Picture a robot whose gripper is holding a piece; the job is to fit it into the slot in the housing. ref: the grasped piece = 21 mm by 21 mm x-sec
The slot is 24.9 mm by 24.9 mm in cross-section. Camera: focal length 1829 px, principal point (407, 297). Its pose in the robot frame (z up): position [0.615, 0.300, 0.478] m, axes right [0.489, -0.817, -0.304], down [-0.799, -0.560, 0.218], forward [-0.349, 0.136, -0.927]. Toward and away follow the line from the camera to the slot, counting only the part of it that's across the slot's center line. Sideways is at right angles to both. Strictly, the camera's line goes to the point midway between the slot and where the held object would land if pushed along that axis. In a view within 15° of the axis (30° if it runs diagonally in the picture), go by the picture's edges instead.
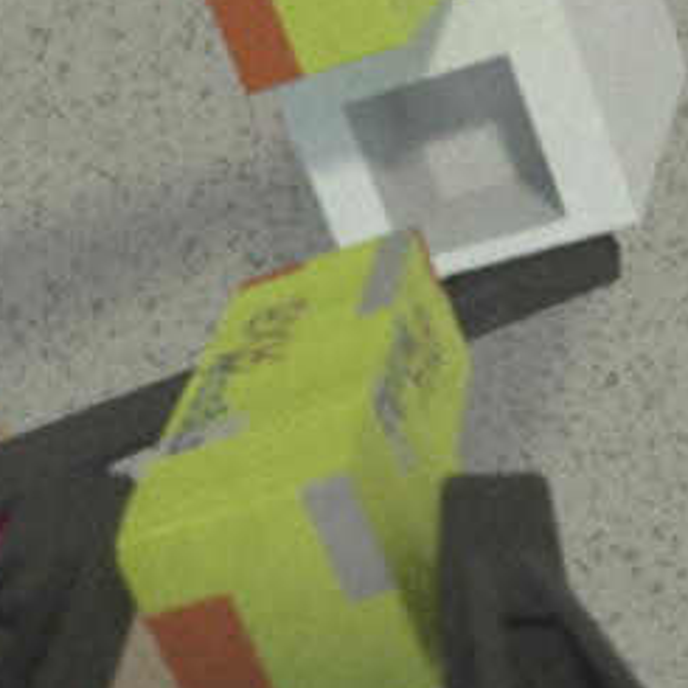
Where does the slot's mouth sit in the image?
(454, 161)

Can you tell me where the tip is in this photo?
(363, 335)

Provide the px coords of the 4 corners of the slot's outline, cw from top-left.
(341, 105), (507, 52), (568, 218), (405, 264)

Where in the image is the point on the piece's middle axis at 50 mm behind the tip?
(293, 560)

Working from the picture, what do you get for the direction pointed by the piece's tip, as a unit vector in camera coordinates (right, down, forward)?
[0.10, -0.37, 0.92]

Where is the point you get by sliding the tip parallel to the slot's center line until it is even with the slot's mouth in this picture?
(462, 165)

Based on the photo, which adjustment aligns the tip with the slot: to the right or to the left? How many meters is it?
Left, 0.0012 m

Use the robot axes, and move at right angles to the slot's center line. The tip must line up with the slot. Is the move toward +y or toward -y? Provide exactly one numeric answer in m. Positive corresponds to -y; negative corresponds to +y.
-0.0012

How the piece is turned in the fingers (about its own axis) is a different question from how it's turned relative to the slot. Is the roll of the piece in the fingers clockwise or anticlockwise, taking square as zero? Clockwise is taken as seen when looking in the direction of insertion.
Anticlockwise

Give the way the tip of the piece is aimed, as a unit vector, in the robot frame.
[0.02, 0.25, -0.97]

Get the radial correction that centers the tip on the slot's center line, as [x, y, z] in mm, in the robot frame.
[-0.1, 1.2, 0.2]

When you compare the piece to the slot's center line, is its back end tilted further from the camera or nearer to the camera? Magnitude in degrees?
Nearer, 5.9 deg

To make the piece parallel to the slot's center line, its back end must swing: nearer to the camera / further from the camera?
Further

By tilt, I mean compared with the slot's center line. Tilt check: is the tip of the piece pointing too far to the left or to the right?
left

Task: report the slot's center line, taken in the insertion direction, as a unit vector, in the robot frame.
[0.12, 0.16, -0.98]

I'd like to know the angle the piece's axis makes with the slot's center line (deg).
7.9 deg
